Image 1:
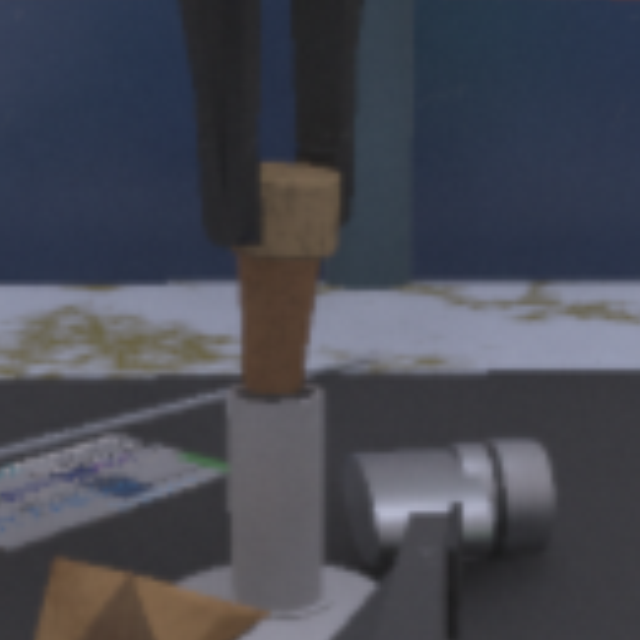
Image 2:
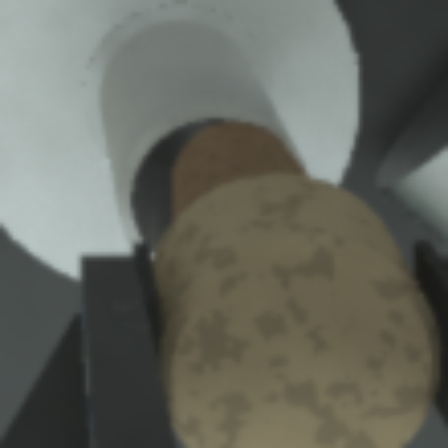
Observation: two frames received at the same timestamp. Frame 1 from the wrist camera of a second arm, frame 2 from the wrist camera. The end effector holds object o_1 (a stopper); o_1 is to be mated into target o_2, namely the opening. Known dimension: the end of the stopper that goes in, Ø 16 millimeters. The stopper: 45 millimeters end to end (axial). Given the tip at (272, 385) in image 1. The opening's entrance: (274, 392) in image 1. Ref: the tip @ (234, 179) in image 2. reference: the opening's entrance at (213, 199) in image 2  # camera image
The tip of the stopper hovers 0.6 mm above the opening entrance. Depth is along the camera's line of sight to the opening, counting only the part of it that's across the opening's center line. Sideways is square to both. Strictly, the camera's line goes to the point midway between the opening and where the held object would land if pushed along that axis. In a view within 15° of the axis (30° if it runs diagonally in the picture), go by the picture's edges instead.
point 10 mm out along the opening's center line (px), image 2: (224, 228)
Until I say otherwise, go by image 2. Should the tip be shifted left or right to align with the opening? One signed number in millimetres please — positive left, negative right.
3
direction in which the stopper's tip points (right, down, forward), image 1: [-0.08, 0.95, 0.29]
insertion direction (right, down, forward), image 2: [0.03, -0.24, 0.97]
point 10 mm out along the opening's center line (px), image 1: (273, 344)
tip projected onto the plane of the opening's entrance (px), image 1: (272, 388)
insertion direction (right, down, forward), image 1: [-0.02, 0.97, 0.26]
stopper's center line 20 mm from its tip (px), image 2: (260, 254)
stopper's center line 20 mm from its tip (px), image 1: (277, 291)
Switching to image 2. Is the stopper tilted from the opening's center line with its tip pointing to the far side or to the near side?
near side
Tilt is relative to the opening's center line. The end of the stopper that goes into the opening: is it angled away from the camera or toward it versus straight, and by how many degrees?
Toward the camera, 4°
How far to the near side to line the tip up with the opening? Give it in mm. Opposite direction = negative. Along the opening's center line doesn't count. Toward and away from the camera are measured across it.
-1
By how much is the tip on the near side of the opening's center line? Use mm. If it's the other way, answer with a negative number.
1
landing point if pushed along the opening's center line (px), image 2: (233, 178)
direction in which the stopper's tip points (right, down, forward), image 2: [0.02, -0.31, 0.95]
